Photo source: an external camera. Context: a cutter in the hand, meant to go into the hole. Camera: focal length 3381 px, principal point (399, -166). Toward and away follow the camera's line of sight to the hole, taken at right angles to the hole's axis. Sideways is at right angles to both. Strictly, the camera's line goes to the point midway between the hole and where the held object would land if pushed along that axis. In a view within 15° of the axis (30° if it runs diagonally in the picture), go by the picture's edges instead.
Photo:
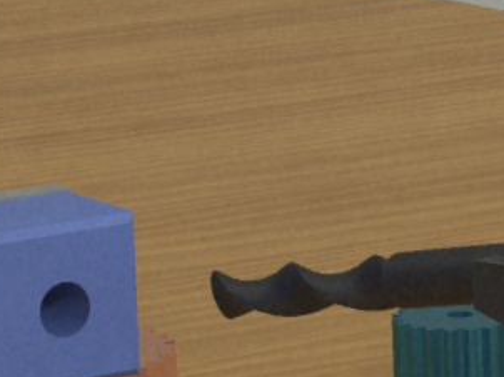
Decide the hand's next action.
Tilt the cutter's rear end 13° toward the bottom of the picture, pivoting on its leading end. Move the cutter 12.0 mm toward the bottom of the picture and 26.4 mm to the near side. Then push it straight in.
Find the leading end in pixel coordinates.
(223, 294)
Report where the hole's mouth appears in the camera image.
(65, 309)
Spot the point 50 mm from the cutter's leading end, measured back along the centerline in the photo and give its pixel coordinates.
(389, 281)
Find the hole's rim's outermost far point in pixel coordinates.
(88, 317)
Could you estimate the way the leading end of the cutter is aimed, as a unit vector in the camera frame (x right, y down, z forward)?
[-0.61, 0.15, 0.77]
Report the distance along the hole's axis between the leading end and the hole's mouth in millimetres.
7.2 mm
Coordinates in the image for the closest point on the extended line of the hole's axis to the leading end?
(83, 316)
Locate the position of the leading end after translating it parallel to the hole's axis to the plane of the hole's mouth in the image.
(203, 288)
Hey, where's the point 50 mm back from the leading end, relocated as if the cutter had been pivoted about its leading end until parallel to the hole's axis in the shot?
(372, 344)
